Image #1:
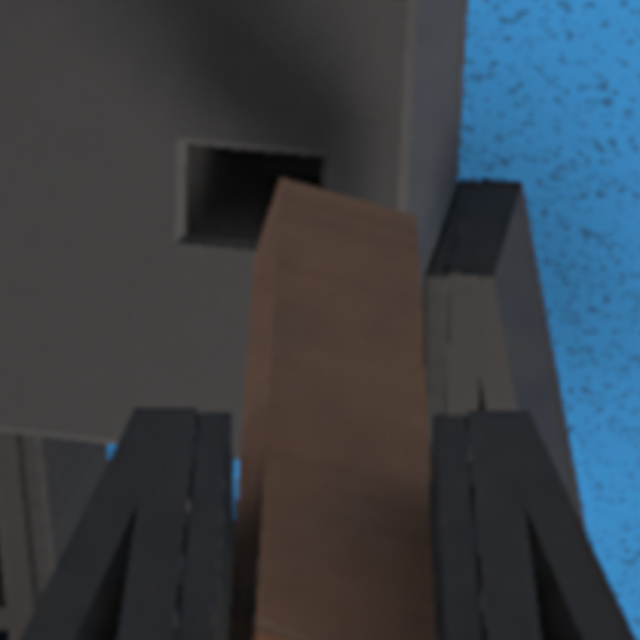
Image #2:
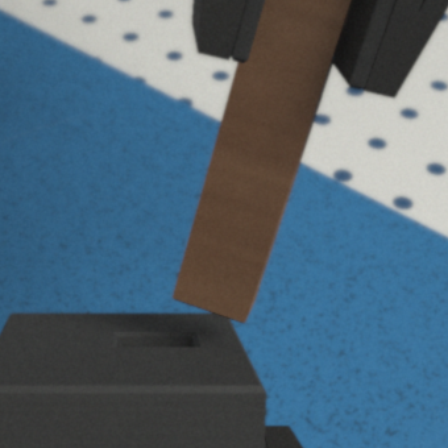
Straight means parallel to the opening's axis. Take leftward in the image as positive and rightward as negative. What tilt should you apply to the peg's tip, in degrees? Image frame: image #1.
-12°
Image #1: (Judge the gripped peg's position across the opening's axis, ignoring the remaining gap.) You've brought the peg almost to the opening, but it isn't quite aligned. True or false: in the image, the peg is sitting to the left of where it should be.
False
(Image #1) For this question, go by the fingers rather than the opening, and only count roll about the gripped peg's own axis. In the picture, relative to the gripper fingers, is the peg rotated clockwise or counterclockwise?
It's rotated clockwise.
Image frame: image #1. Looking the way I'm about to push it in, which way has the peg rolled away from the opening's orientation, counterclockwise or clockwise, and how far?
Clockwise, 17°.
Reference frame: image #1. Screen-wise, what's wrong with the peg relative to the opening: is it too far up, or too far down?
It's too far down on the screen.
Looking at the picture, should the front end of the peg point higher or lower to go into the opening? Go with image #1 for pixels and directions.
lower
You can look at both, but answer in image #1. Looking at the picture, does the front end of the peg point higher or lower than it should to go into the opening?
higher
